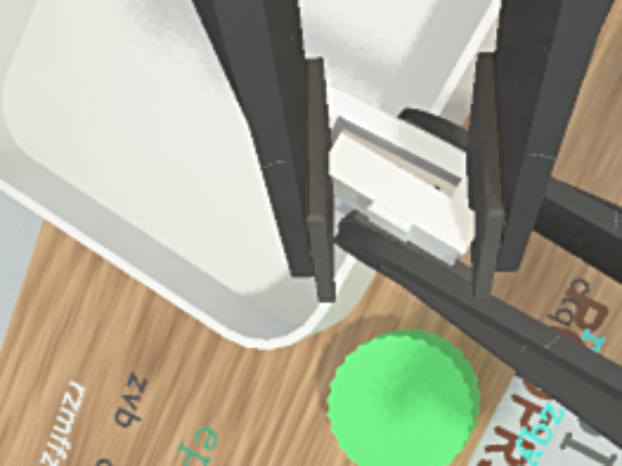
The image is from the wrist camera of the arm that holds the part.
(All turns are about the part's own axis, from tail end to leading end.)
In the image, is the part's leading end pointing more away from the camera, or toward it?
away
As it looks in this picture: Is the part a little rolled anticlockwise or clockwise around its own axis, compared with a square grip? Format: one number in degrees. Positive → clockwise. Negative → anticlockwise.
+32
